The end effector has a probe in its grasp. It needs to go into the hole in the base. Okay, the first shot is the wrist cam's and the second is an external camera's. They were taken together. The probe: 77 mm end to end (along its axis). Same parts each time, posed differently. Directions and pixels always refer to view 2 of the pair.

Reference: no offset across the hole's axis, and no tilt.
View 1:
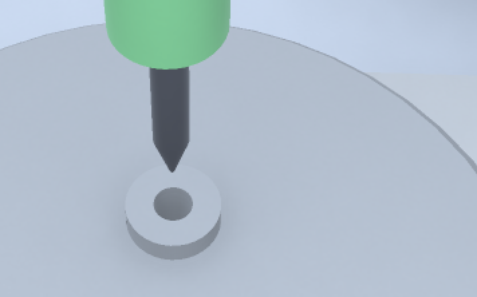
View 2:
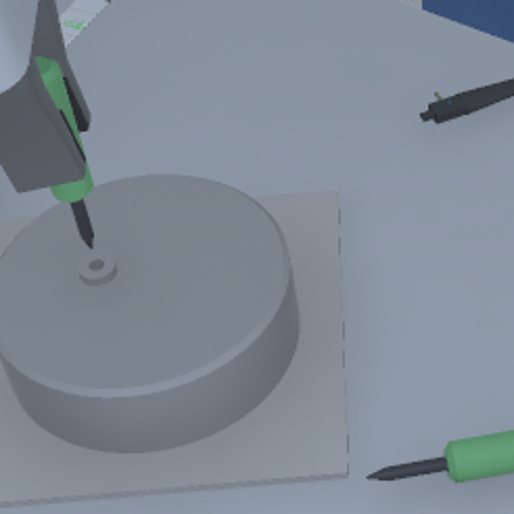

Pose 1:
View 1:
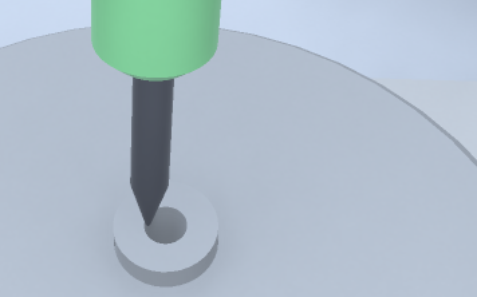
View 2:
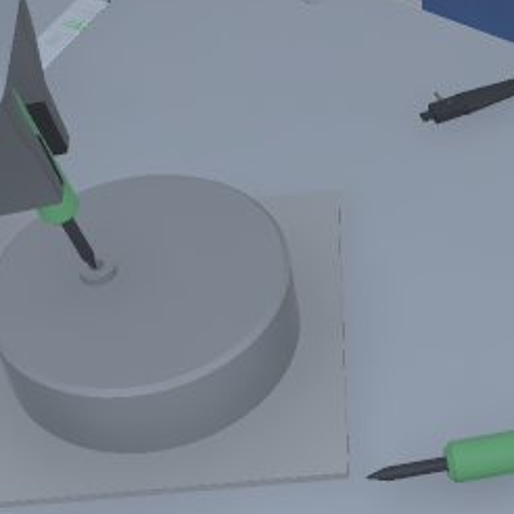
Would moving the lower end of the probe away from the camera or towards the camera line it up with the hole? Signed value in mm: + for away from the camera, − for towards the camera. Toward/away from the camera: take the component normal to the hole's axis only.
2.0

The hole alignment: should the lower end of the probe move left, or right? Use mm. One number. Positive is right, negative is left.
0.6

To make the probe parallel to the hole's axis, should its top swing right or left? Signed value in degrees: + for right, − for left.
11
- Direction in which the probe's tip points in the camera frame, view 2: [0.28, 0.69, 0.67]
